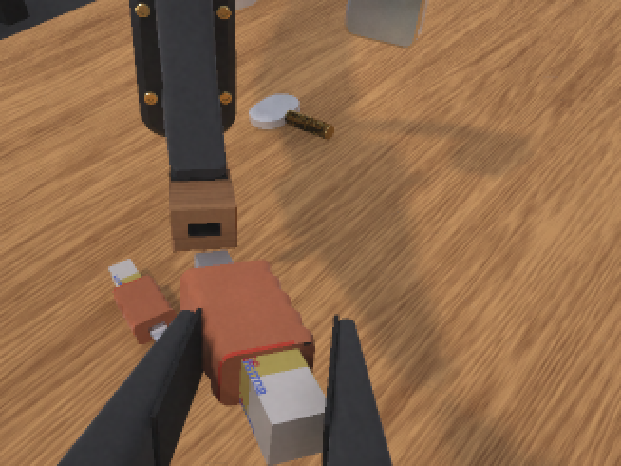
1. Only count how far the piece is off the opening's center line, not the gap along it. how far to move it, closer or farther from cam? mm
closer, 1.3 mm
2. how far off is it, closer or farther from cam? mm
farther, 1.3 mm
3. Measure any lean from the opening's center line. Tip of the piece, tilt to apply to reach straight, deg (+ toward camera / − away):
-3.2°
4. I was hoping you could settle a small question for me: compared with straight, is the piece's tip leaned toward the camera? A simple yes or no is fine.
Yes
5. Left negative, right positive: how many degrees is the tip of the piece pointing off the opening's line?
-11.1°
